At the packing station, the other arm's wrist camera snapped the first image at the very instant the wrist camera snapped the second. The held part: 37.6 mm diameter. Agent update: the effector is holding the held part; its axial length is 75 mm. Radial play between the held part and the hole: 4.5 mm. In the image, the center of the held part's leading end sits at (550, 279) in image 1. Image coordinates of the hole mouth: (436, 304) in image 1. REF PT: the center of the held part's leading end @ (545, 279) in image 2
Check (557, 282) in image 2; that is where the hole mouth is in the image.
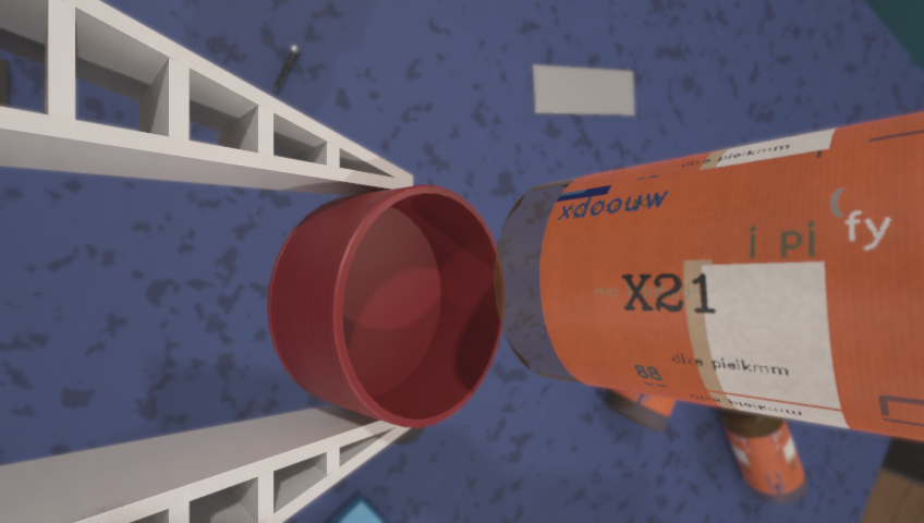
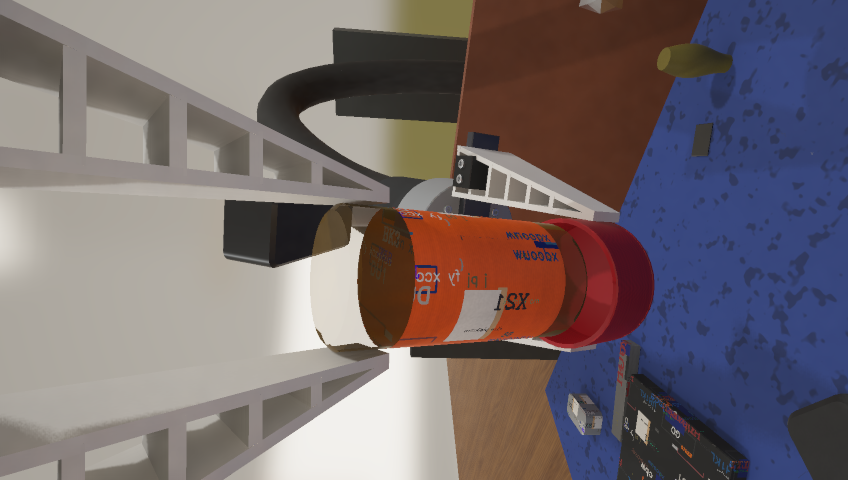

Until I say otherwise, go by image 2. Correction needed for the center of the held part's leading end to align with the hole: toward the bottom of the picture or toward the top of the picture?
Down
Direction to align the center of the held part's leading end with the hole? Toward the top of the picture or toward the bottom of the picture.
Down
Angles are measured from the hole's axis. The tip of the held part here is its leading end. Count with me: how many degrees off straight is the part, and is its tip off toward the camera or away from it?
4 degrees, toward the camera.
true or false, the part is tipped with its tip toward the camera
true
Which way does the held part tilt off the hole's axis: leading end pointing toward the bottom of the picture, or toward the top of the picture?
Down
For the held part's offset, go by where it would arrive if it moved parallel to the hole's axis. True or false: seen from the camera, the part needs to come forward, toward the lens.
False
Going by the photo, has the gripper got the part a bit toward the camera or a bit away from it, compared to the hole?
A bit toward the camera, 12.1 mm.
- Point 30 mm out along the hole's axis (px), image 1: (566, 315)
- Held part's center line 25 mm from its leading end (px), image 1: (680, 278)
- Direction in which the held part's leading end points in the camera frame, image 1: [-0.70, 0.04, 0.71]
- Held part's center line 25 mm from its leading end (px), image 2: (486, 278)
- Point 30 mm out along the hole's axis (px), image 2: (500, 287)
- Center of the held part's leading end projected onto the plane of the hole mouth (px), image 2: (583, 276)
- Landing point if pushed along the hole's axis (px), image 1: (470, 277)
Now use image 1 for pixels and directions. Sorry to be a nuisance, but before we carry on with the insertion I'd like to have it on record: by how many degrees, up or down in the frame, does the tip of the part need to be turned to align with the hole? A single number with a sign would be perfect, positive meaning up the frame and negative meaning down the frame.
+2°
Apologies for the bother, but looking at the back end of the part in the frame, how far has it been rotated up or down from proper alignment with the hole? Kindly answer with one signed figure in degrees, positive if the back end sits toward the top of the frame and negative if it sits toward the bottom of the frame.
+2°
